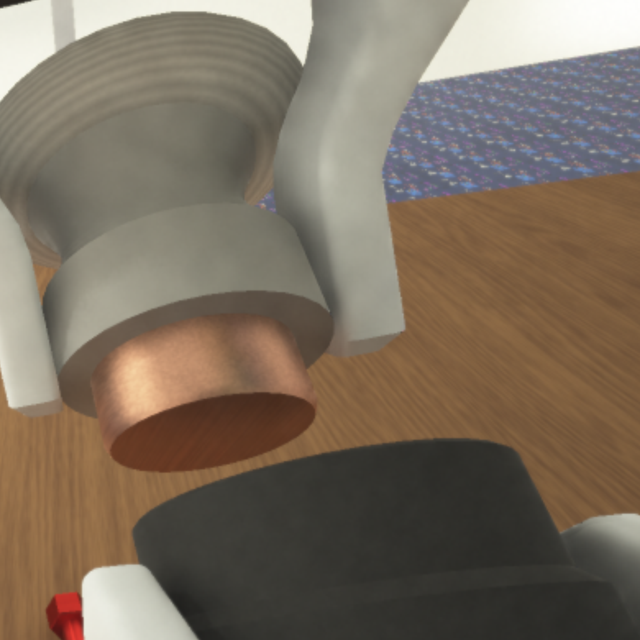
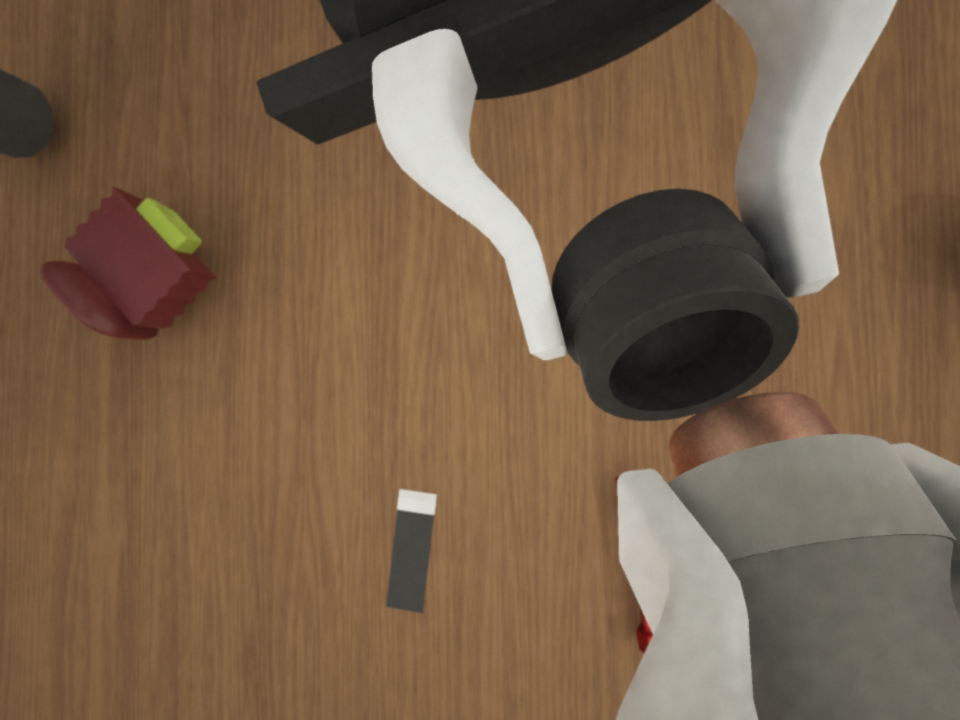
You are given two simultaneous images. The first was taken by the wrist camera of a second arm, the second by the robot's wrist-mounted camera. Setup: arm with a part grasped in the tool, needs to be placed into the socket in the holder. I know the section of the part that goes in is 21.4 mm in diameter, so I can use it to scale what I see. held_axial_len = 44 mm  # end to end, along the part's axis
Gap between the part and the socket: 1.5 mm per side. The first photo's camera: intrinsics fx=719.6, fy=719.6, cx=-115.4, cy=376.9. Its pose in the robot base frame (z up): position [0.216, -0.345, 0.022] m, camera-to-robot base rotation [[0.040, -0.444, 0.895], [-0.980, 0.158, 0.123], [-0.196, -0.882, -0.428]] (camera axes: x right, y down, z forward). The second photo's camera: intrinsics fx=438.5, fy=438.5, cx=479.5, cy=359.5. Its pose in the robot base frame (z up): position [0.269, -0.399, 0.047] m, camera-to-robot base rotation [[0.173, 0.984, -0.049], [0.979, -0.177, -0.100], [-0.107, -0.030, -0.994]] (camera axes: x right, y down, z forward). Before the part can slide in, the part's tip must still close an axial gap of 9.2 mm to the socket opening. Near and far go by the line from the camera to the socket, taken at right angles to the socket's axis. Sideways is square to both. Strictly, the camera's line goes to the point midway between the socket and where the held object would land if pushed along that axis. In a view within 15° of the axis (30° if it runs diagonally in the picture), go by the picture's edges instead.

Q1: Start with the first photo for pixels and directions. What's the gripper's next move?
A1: Tilt the part's rear end 3° towards the camera, pivoting on its tip. Move the part 6.5 mm right and 3.1 mm towards the camera. Then guide it straight in.
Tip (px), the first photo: (208, 436)
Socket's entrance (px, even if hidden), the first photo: (305, 501)
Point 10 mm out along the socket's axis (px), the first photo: (270, 404)
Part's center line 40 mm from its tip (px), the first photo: (128, 161)
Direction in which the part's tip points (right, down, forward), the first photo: [0.05, 0.88, -0.48]
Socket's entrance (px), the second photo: (687, 367)
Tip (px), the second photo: (739, 429)
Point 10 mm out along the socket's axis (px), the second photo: (714, 421)
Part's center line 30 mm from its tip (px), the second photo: (853, 674)
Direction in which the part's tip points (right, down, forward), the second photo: [-0.05, -0.79, 0.61]
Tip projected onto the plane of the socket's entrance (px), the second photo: (714, 380)
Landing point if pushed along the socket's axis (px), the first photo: (235, 522)
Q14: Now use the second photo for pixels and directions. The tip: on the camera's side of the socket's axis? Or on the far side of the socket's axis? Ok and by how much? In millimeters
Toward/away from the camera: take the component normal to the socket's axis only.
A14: Far side, 6.7 mm
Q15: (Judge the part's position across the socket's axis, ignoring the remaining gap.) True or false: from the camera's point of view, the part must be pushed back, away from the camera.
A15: False
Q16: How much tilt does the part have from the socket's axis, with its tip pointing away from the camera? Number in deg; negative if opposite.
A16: -2
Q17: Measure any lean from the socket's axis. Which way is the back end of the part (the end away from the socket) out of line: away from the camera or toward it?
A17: Away from the camera
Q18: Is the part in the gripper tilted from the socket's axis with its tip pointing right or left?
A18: Right
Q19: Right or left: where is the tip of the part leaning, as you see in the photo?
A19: right
